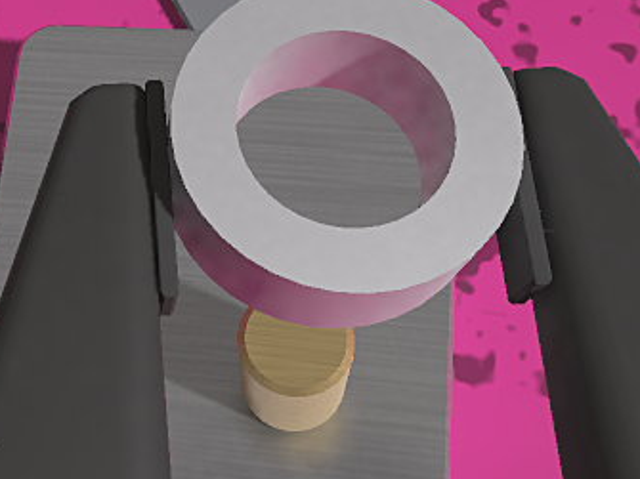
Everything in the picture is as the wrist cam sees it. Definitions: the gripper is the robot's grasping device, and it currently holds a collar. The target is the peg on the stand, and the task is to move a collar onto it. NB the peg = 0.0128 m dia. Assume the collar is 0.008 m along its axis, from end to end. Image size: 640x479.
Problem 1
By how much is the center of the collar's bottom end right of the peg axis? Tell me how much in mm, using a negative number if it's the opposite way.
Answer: 0.3
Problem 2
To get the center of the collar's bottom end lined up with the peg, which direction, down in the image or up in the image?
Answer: up
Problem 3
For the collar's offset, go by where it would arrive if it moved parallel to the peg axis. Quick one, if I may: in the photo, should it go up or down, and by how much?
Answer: Up, 3.0 mm
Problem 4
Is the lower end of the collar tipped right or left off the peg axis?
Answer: left
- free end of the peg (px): (295, 338)
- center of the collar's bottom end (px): (320, 175)
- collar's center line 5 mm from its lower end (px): (334, 147)
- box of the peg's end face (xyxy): [244, 290, 346, 387]
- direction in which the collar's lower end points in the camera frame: [0.05, 0.38, 0.92]
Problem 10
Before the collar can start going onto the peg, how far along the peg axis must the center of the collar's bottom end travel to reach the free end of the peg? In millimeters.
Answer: Can't tell exactly when looking along the axis: about 53 to 69 mm. A look from the side would help.
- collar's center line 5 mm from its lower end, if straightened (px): (323, 147)
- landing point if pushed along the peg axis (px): (300, 364)
